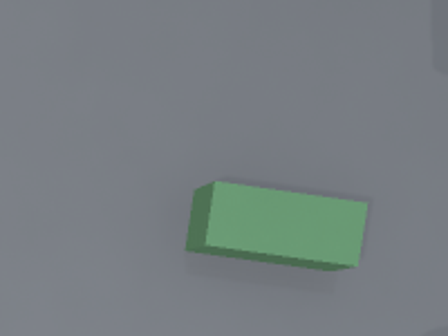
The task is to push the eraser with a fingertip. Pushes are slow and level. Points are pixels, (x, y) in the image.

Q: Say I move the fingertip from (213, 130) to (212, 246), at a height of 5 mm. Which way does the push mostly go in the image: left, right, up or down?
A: down

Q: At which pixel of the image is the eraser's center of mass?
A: (274, 227)

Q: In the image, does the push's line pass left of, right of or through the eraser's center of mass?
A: Left of it

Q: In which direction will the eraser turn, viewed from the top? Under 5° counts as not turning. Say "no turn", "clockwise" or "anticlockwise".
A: anticlockwise
